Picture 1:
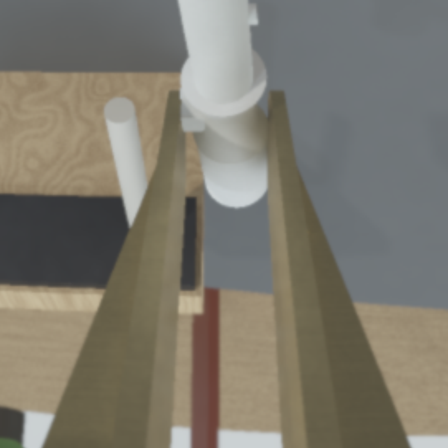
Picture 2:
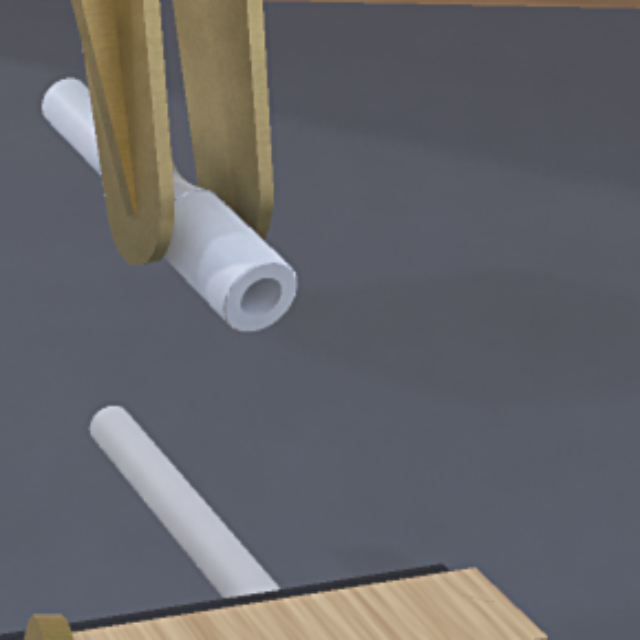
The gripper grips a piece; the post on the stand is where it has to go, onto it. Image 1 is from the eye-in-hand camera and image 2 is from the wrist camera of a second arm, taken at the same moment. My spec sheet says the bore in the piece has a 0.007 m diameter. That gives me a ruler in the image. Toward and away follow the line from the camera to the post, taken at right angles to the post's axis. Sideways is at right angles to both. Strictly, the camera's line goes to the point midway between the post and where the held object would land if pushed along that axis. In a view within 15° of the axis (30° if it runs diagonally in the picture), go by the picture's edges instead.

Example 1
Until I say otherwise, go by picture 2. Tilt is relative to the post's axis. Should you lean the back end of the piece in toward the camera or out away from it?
away

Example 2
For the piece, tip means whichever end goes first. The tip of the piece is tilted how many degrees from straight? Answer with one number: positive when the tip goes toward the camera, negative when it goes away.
-7°

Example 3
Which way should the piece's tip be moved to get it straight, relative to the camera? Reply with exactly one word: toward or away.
toward

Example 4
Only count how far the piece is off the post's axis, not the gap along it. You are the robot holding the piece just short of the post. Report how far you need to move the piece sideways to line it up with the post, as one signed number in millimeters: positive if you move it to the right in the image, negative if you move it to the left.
-30.0 mm
